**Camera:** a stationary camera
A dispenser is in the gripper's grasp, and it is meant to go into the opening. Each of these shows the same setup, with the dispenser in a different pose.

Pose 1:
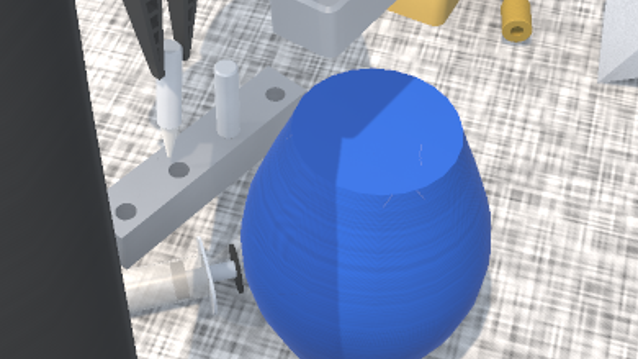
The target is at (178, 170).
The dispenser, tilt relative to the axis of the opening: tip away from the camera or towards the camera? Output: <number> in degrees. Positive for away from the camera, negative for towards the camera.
-5

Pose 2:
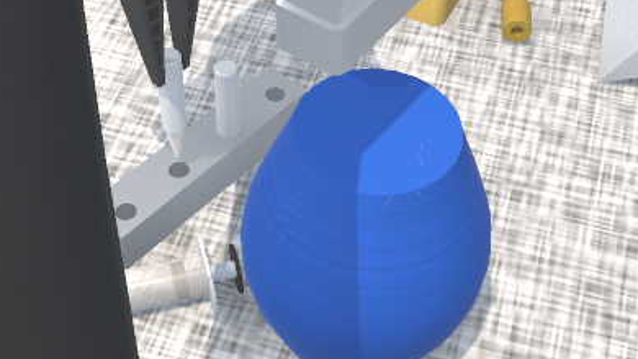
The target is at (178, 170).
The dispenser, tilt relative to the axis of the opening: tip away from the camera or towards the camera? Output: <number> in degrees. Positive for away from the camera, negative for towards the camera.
0

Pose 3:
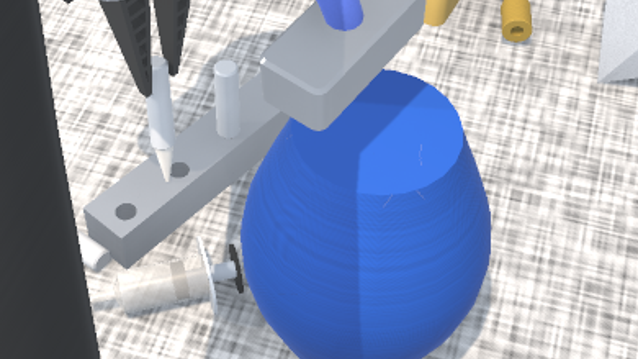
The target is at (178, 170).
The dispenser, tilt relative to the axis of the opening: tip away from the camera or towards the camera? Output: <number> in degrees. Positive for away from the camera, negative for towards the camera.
-14

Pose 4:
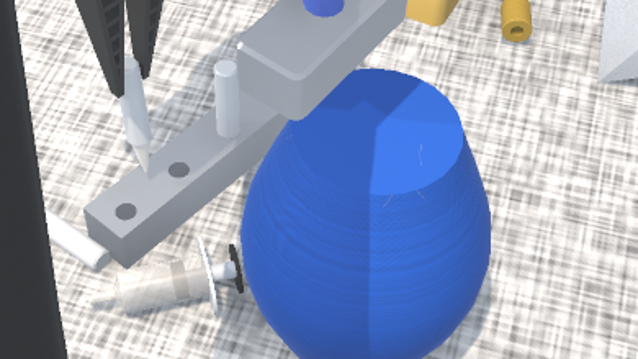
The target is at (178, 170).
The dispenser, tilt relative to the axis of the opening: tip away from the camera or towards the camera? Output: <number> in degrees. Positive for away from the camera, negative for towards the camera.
-4

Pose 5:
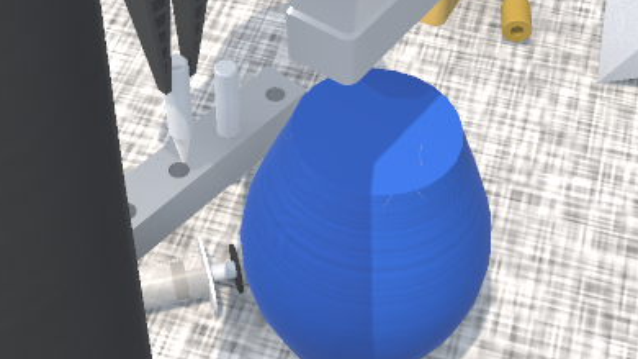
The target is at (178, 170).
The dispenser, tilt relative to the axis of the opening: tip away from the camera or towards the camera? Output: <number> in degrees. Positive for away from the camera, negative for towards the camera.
1

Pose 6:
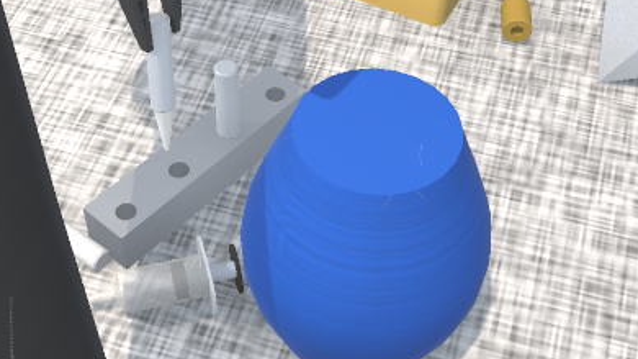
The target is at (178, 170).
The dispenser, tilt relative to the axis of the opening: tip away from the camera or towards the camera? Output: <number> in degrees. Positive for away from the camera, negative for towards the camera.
-20

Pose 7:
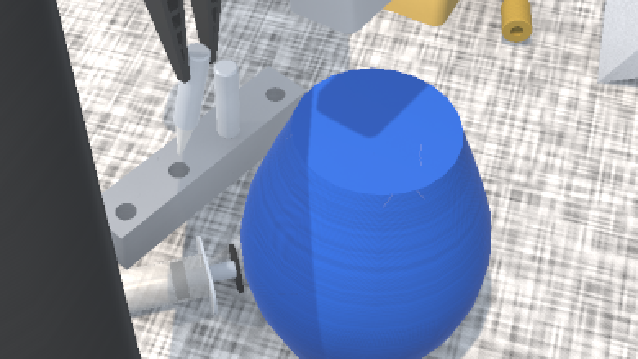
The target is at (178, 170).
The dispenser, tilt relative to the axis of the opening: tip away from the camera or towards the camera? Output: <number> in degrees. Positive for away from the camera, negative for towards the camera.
0

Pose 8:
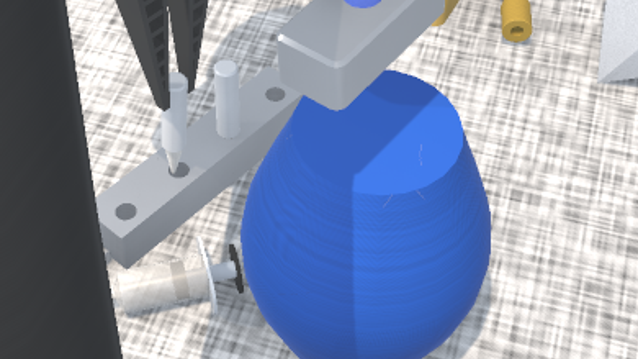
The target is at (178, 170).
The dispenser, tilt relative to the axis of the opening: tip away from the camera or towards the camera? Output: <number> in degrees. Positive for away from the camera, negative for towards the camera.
4
